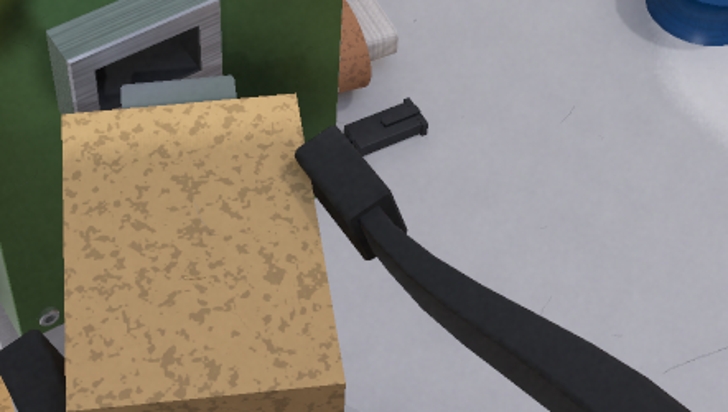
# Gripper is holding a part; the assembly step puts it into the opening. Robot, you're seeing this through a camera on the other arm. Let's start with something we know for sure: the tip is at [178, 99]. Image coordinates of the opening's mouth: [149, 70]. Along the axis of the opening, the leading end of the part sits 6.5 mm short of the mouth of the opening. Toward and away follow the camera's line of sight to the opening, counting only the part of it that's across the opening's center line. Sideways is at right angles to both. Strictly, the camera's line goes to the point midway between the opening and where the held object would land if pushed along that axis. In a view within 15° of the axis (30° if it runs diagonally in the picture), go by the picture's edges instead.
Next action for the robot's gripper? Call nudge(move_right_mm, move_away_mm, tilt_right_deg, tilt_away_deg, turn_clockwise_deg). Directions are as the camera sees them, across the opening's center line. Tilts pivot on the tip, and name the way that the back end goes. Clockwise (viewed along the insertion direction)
nudge(-0.9, -1.6, 23, 10, 0)
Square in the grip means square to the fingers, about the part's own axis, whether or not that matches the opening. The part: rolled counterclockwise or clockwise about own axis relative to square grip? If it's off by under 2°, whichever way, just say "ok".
Clockwise
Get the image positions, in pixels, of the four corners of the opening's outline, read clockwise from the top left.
[96, 70], [197, 26], [200, 69], [101, 113]
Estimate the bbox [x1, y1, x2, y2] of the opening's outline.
[96, 26, 200, 113]
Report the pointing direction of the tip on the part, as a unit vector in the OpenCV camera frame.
[-0.10, -0.71, 0.70]
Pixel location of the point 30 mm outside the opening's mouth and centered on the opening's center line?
[251, 207]
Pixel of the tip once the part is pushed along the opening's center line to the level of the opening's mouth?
[158, 72]
